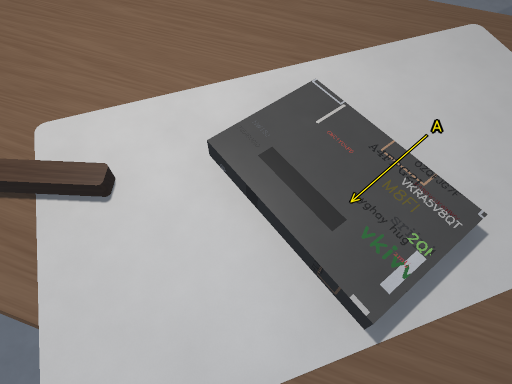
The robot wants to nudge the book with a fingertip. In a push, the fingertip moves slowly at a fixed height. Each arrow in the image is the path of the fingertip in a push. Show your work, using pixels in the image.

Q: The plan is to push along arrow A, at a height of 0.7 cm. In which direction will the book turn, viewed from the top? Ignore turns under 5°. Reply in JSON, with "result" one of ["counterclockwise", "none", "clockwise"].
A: Center of mass: [335, 181]
Path: [426, 135] to [351, 201]
Looking along the push, its line passes 2.0 cm left of the center of mass.
Pushing on the left turns it clockwise.
Answer: {"result": "clockwise"}
